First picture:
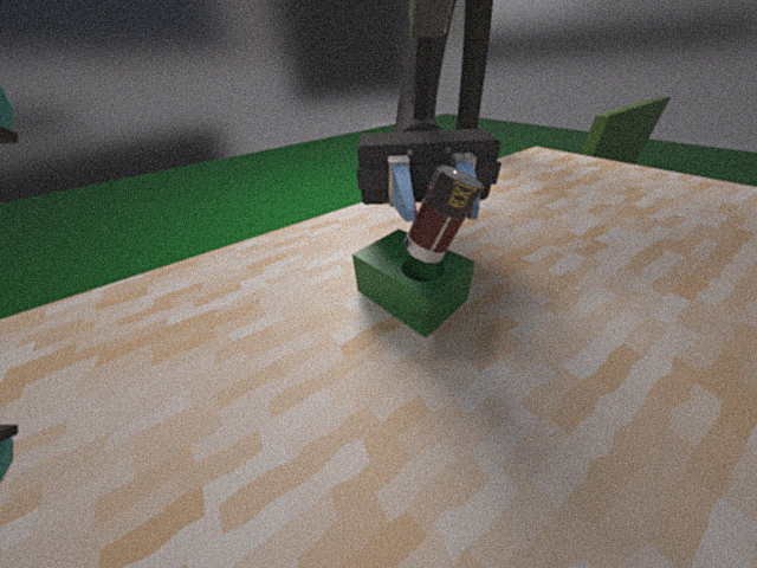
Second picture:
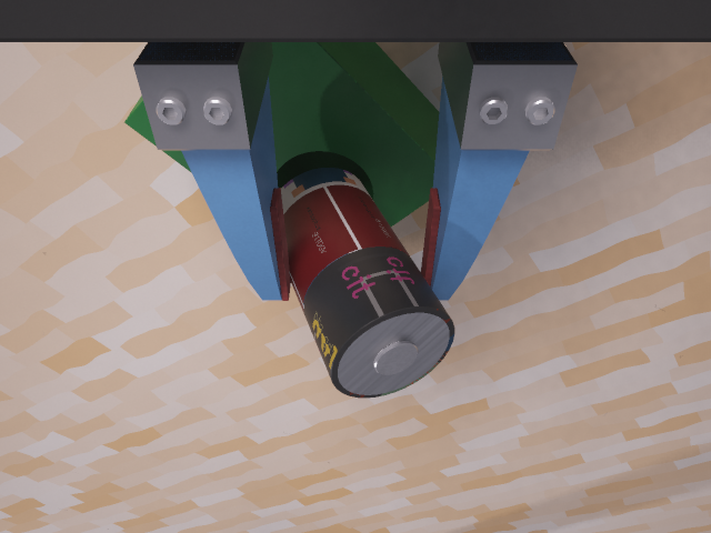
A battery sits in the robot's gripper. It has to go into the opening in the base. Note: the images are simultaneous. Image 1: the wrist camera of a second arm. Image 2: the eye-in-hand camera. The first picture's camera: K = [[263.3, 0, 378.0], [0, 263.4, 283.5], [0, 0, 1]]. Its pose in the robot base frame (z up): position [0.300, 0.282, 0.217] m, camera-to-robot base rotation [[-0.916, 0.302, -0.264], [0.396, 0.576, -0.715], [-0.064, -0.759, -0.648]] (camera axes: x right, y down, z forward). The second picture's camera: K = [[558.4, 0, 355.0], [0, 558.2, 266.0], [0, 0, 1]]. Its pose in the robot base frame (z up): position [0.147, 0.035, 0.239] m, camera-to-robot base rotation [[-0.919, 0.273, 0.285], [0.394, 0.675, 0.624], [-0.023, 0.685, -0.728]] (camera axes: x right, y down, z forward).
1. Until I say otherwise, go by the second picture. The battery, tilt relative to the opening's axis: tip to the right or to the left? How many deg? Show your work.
Tip at [318, 211]
50 mm back along its center line: [377, 324]
If it were straight, that would be at [304, 333]
The difference has a component of 72.2 px to the right
At about 3.91 px/mm, that's 72.2 / 3.91 = 18.5 mm
Its back end leans asin(18.5 / 50) = 22° that way, so its tip points to the left
=> Left, 22 deg
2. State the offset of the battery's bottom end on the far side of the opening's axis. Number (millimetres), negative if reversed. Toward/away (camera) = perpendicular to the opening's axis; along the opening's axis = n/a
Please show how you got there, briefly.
The second picture: tip at [318, 211], opening at [322, 195]
The first picture: tip at [422, 250], opening at [422, 268]
Let g be the gap along the axis, d the offset away from the second picture's camera, and s the offset to the right in the second picture
s ≈ -0.7 mm
In the second picture it looks 5.3 mm out along the axis: 0.59 g + 0.81 d = 5.3
In the first picture it looks 14.5 mm out along the axis: 0.8 g - 0.6 d + 0.02 s = 14.5
Solving: g = 14.9 mm, d = -4.3 mm
=> -4.3
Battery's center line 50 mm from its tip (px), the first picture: [453, 191]
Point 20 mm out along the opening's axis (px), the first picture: [423, 247]
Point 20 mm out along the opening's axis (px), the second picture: [318, 232]
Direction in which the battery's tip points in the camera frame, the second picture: [-0.35, -0.65, 0.68]
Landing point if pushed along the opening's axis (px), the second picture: [321, 184]
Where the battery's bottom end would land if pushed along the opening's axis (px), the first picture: [421, 265]
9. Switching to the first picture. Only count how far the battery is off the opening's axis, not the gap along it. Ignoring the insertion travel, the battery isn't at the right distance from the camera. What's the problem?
It's too far from the camera.
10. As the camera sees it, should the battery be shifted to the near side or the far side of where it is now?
the near side
